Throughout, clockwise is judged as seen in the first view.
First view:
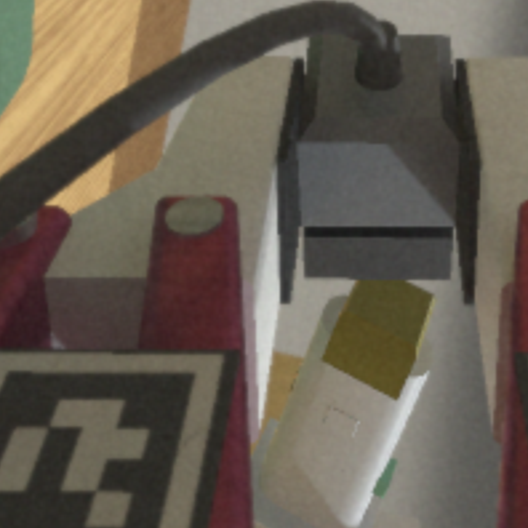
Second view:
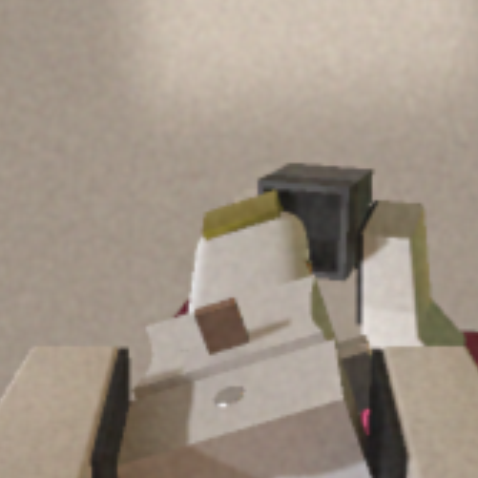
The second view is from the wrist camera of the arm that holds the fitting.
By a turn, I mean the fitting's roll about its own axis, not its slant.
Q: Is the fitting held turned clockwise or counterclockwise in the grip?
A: Clockwise

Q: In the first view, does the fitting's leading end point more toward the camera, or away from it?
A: Toward

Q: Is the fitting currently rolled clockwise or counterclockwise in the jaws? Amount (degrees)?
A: Clockwise, 18.8°
